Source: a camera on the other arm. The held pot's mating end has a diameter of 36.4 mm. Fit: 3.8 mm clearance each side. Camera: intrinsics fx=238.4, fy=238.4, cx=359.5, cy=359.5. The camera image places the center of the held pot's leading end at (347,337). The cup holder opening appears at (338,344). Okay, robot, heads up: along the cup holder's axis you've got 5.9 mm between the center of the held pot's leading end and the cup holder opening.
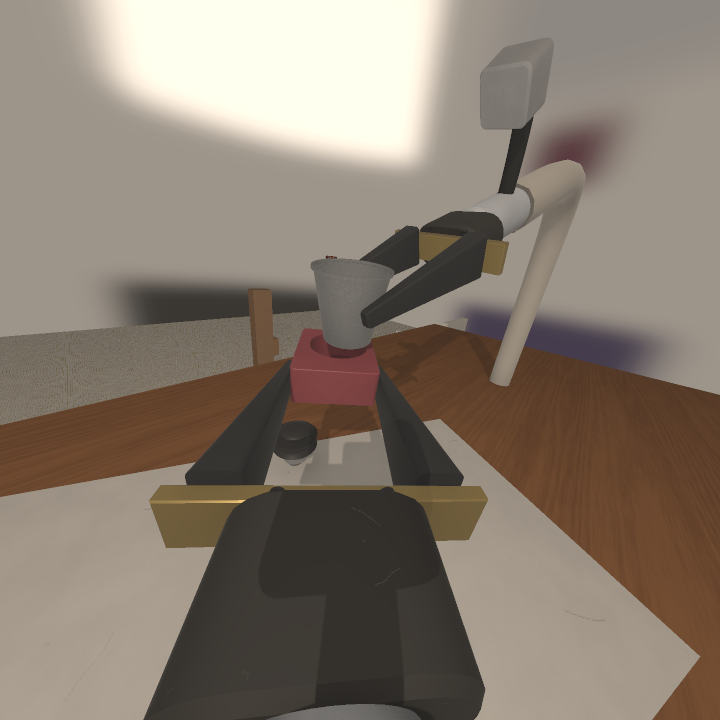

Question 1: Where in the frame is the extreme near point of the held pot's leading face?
(346,349)

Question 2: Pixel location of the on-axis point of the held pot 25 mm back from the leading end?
(349,306)

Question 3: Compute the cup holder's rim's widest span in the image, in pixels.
58

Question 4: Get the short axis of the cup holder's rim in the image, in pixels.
25

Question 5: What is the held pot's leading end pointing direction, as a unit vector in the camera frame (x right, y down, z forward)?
[-0.10, 0.84, 0.53]

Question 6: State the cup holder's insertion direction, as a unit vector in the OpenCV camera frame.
[-0.12, 0.87, 0.48]

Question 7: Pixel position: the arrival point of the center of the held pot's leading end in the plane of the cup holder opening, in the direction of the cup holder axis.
(346,344)

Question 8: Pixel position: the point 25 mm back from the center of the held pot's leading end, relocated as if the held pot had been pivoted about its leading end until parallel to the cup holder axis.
(350,305)

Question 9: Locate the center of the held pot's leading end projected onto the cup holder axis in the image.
(339,337)

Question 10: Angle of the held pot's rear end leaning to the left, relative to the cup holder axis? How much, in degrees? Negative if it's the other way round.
1

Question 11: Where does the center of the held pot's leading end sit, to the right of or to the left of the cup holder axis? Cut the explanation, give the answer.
right

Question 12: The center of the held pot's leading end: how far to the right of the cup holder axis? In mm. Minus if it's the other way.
5.9

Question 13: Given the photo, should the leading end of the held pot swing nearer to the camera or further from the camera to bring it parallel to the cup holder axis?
nearer

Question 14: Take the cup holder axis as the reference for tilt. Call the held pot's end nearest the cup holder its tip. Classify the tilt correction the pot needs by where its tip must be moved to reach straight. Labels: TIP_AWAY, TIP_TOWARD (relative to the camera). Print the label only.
TIP_TOWARD

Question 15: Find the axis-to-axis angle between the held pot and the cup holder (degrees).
4
